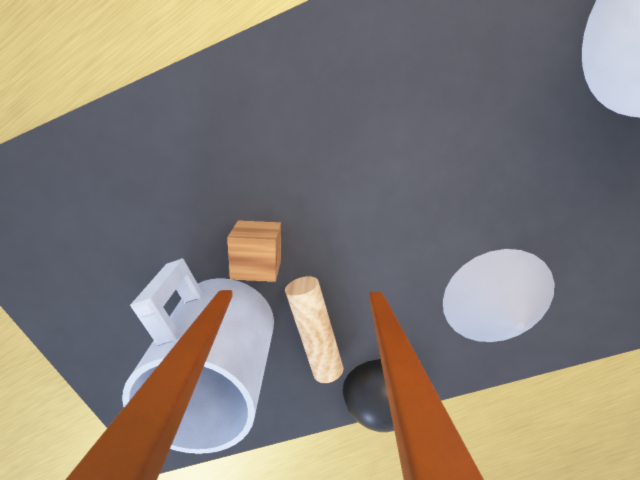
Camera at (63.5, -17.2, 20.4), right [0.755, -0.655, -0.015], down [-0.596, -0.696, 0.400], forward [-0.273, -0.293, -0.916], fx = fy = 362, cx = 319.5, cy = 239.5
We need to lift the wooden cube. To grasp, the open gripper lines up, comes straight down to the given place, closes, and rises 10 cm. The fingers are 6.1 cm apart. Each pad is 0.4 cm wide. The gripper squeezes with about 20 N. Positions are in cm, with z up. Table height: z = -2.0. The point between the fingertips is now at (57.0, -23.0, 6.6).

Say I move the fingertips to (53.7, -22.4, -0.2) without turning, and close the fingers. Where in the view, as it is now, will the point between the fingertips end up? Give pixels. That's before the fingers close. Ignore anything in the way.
(262, 258)

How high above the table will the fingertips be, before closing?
1.8 cm

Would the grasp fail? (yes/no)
no

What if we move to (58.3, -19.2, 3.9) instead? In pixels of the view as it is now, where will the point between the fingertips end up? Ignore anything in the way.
(269, 194)

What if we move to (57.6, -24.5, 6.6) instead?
(331, 309)
